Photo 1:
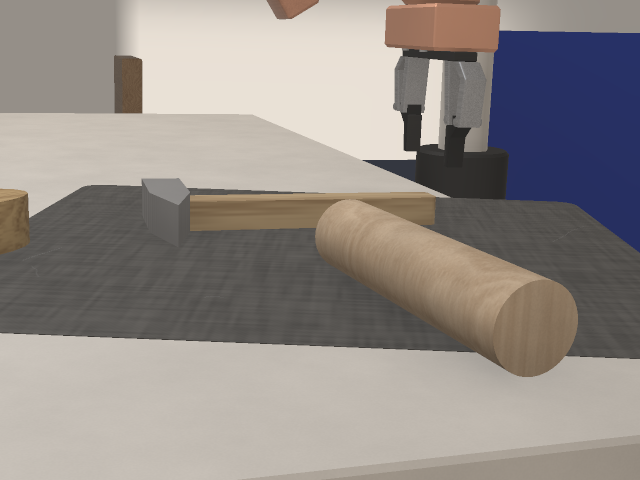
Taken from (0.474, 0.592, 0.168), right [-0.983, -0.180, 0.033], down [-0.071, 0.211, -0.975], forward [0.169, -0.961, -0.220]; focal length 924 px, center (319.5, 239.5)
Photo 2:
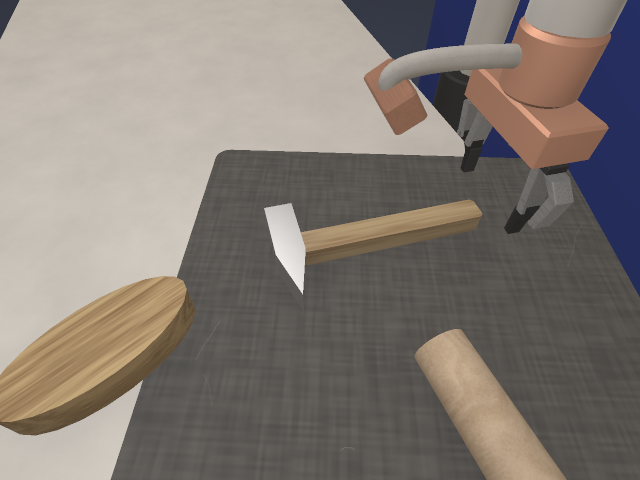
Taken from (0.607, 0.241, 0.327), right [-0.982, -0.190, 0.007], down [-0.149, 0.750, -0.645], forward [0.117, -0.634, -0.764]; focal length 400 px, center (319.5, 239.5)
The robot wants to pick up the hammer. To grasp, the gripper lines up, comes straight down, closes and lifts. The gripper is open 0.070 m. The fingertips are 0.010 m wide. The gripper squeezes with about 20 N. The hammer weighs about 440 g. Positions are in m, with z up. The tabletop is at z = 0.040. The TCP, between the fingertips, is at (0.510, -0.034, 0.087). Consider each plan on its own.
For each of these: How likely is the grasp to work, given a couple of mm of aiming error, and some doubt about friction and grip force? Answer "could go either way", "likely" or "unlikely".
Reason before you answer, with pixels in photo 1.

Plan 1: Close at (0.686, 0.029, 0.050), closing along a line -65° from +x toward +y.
Open fingertips: (146, 201) and (154, 221)
Their height above the table: 0.010 m
Way in: a finger hits the hammer at (153, 179).
Answer: unlikely

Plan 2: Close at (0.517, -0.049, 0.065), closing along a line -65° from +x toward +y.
Open fingertips: (404, 177) and (439, 194)
Their height above the table: 0.025 m
Way in: clear.
Between the pads: nothing. They close 0.006 m short of it.
Answer: unlikely
